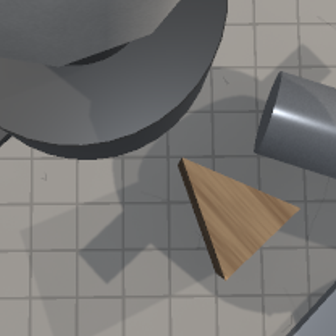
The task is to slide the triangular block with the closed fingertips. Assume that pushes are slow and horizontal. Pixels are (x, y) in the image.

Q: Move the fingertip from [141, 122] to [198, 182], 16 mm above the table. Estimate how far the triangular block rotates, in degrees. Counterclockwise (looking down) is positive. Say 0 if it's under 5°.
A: 0
